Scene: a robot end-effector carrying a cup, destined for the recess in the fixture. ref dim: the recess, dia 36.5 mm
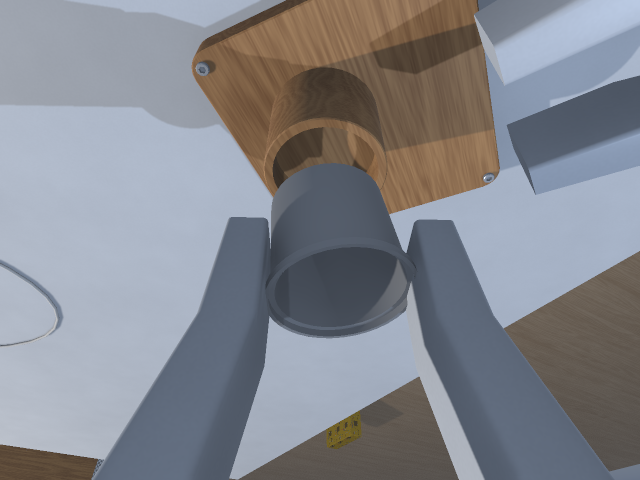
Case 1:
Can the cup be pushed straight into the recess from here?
Not yet. Tilt the cup's tail end 6 degrees left, pivoting on its leading end. Move the cup 5.8 mm away from the camera. Then guide it straight in.
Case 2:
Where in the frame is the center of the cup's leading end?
(326,208)
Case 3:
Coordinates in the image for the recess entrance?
(325,173)
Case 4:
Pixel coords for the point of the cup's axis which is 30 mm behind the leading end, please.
(341,290)
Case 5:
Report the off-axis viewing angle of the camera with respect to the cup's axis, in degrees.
43 degrees
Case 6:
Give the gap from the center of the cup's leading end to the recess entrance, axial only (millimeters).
24.2 mm
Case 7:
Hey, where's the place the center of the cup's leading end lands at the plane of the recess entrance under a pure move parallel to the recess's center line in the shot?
(325,159)
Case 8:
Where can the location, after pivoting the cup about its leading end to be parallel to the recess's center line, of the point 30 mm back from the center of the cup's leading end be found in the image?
(328,291)
